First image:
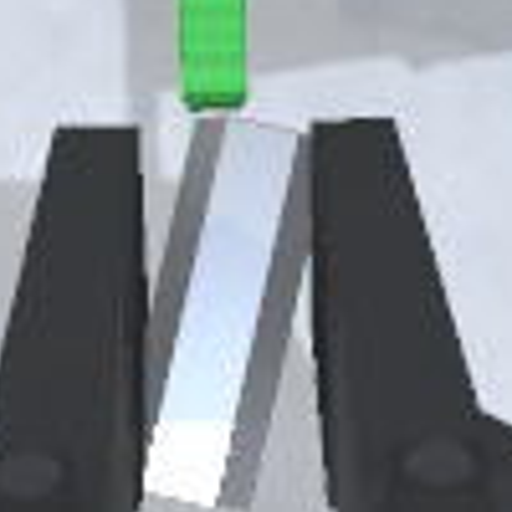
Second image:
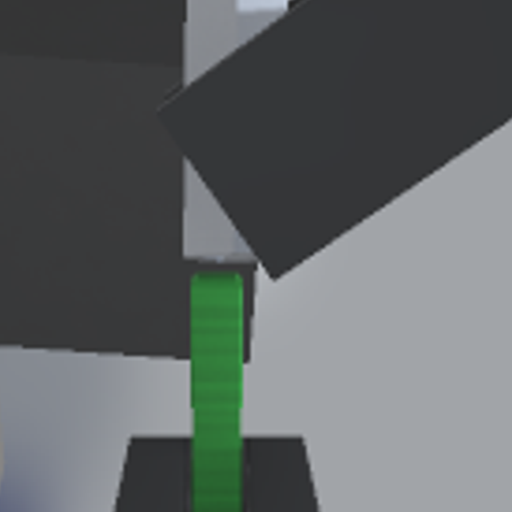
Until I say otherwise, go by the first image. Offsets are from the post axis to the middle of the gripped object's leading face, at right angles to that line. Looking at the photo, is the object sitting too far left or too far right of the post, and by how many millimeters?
Too far right, 4.7 mm

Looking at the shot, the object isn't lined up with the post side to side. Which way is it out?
Right

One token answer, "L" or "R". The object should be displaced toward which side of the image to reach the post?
L

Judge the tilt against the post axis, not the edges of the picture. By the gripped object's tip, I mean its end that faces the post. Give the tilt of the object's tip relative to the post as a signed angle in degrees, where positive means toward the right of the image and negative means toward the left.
+14°

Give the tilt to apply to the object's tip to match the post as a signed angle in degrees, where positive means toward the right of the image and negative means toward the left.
-14°

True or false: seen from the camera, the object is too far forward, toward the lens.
True

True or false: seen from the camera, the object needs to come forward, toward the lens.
False
